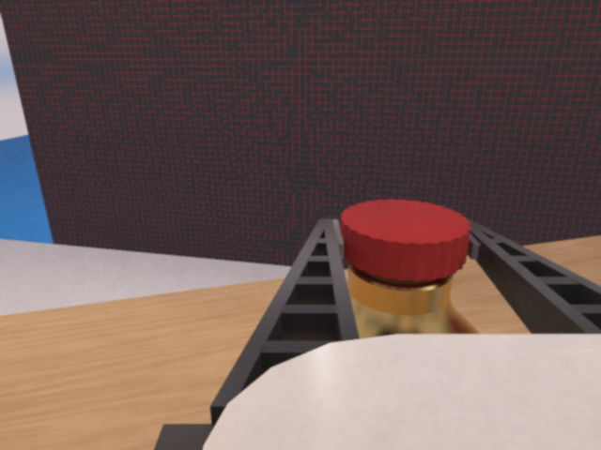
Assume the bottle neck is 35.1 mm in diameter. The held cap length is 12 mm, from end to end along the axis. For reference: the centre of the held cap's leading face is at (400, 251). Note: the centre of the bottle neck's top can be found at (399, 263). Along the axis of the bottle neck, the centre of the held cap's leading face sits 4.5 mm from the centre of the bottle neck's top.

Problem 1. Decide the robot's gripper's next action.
It's lined up and straight, so slide it straight on.
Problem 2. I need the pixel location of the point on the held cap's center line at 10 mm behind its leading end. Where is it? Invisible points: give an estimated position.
(403, 224)
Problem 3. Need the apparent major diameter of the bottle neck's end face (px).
101
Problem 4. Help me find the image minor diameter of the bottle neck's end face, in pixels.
43
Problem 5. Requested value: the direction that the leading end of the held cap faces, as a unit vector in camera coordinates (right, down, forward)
[0.00, 0.93, 0.36]
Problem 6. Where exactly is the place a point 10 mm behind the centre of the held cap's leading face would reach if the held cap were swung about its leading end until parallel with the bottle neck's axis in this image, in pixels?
(403, 224)
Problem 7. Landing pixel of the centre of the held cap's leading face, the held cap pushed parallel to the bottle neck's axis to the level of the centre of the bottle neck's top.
(399, 263)
